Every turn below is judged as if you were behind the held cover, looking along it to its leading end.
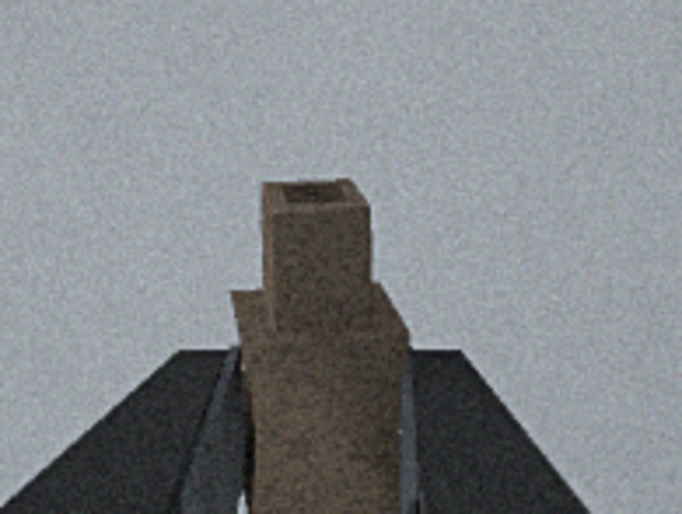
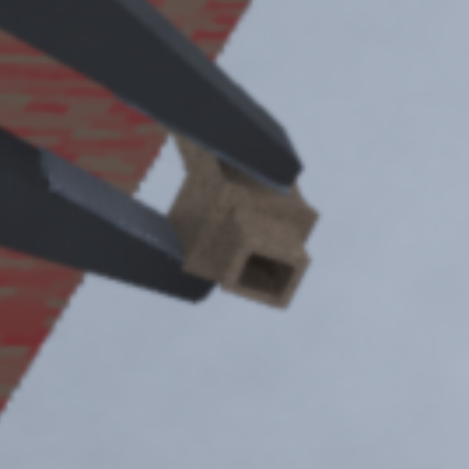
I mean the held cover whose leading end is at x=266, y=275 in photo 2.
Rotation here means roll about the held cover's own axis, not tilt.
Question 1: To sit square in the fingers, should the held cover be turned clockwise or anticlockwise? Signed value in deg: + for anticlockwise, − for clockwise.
11
